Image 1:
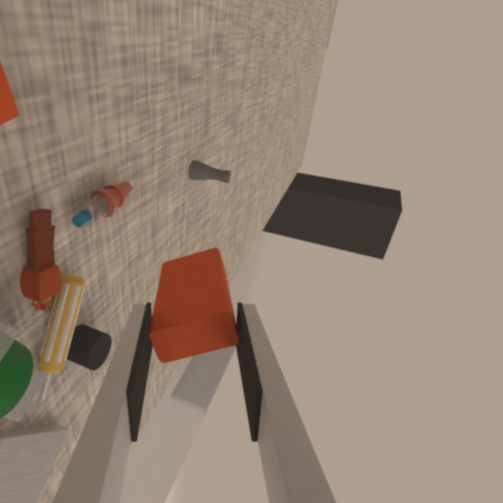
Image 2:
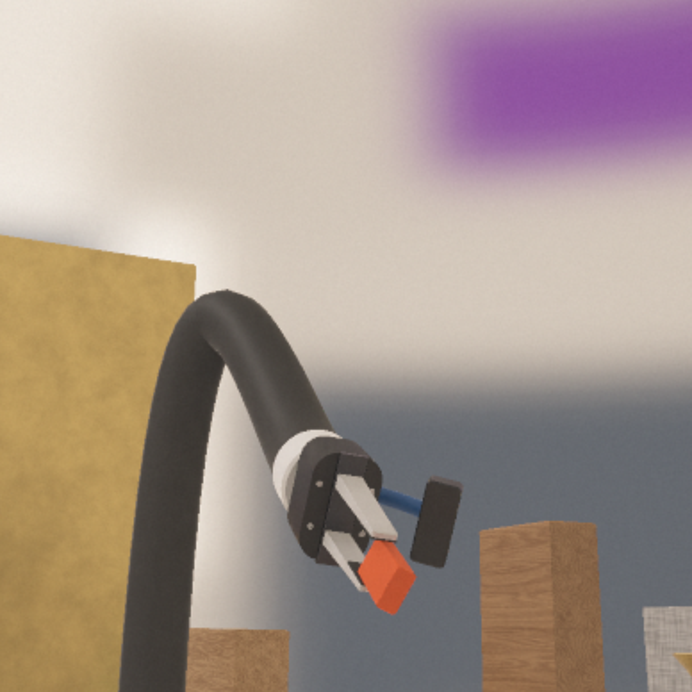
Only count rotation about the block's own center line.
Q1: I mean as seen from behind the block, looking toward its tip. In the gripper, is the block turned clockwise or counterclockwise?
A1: Counterclockwise
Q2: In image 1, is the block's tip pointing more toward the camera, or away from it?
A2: Away
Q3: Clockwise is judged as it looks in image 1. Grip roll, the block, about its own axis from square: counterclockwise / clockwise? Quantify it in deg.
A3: Counterclockwise, 17°
